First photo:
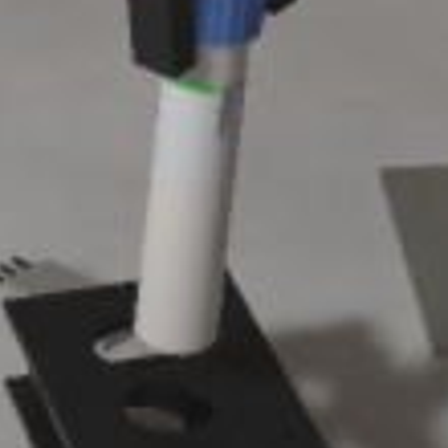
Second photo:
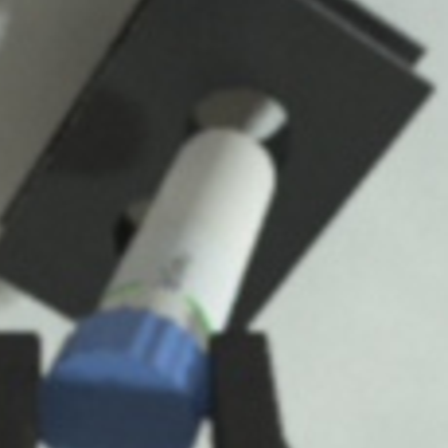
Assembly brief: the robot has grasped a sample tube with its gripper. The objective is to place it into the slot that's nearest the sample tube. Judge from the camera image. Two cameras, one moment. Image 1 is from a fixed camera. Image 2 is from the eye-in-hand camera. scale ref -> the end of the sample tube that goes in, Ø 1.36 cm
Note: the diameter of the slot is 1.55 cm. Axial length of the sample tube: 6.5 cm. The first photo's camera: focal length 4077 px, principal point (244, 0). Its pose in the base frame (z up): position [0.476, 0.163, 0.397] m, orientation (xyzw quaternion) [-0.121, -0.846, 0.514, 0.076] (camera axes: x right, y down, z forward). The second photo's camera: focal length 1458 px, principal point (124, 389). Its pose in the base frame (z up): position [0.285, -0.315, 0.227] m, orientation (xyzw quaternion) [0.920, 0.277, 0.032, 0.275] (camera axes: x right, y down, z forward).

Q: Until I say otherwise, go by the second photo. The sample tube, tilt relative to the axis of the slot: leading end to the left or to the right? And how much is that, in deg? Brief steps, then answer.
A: Leading end at (224, 174)
50 mm back along its center line: (146, 350)
If it were straight, that would be at (208, 360)
The difference has a component of 62.4 px to the left
At about 9.22 px/mm, that's 62.4 / 9.22 = 6.8 mm
Its rear end leans asin(6.8 / 50) = 8° that way, so its leading end points to the right
Answer: right, 8°
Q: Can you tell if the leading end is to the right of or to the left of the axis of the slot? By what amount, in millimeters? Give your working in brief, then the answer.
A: Leading end at (224, 174), slot at (237, 140)
Gap along the axis ≈ 12.2 mm
Pushed straight in, it lands at (227, 139)
Its miss has a component of 9.1 px to the left
Scale that way ≈ 6.94 px/mm
Offset = 9.1 / 6.94 = 1.3 mm
Answer: left, 1.3 mm
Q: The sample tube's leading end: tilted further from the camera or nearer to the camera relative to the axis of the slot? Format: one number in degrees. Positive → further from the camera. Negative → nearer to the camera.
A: 0
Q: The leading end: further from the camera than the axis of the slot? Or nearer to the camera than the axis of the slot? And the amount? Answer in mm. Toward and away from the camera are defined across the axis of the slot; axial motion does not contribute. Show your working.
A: The second photo: leading end at (224, 174), slot at (237, 140)
The first photo: leading end at (175, 338), slot at (170, 404)
Let g be the gap along the axis, d the offset away from the second photo's camera, and s the offset to the right in the second photo
s ≈ -1.3 mm
In the second photo it looks 4.7 mm out along the axis: 0.38 g + 0.93 d + 0.01 s = 4.7
In the first photo it looks 10.8 mm out along the axis: 0.84 g + 0.38 d - 0.39 s = 10.8
Solving: g = 12.2 mm, d = 0.1 mm
Answer: further, 0.1 mm
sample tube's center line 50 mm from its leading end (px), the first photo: (205, 58)
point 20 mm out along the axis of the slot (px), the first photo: (169, 300)
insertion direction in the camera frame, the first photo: [-0.01, 0.89, 0.46]
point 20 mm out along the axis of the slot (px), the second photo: (232, 198)
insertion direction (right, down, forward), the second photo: [0.09, -0.52, 0.85]
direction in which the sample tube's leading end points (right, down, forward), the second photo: [0.23, -0.50, 0.83]
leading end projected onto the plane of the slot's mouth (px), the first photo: (175, 401)
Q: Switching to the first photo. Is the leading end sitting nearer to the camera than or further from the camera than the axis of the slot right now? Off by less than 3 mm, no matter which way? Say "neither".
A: neither
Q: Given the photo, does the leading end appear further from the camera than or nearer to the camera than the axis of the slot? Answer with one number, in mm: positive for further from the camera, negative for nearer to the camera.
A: 1.0
